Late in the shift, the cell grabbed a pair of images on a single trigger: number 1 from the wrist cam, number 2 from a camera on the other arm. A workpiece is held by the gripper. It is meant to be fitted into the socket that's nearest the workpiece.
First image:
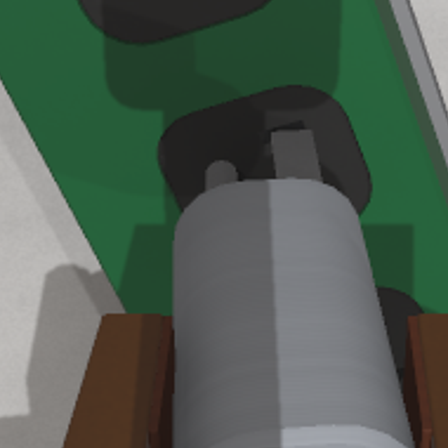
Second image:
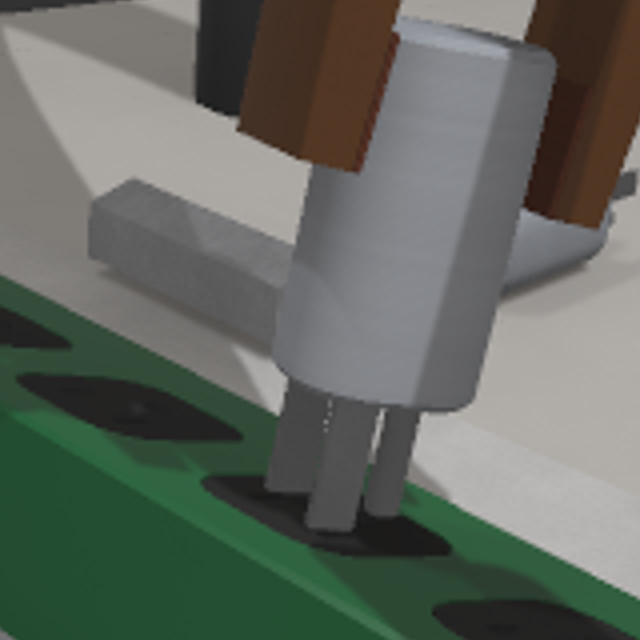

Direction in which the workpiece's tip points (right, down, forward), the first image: [-0.09, -0.41, 0.91]
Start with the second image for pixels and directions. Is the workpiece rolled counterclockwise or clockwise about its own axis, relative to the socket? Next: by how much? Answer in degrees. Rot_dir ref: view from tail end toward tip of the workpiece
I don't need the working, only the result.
19.3 degrees clockwise
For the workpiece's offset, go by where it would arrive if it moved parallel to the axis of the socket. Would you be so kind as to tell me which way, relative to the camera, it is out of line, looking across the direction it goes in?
Toward the camera
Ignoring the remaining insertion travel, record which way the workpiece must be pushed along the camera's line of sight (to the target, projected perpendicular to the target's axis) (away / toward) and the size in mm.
Away, 0.7 mm
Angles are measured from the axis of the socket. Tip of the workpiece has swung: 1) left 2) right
2
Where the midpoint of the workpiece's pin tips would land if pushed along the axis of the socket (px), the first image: [258, 165]
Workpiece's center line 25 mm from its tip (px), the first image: [271, 273]
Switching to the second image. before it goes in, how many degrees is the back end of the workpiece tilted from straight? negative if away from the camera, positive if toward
+4.3°
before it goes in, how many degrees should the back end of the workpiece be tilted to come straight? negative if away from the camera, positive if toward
-4.3°
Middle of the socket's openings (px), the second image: [327, 514]
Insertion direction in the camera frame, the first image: [0.00, -0.44, 0.90]
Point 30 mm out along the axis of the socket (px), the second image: [392, 300]
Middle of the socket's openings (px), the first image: [265, 172]
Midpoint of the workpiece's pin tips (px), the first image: [258, 169]
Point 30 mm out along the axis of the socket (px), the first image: [260, 306]
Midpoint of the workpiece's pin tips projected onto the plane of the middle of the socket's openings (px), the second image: [338, 519]
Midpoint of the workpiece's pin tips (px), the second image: [341, 511]
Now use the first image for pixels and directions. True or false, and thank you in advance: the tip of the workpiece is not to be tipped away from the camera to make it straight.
True
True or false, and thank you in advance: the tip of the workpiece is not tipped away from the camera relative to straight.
False
